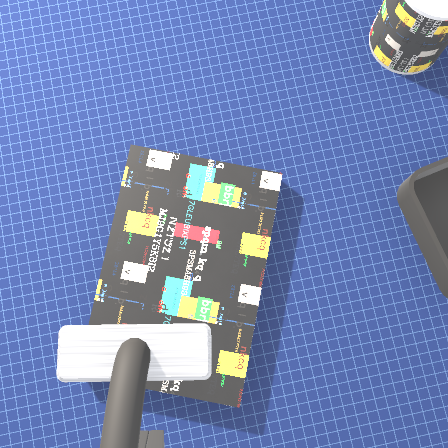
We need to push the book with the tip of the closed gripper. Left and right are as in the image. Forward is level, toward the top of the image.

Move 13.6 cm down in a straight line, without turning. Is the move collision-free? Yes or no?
Yes
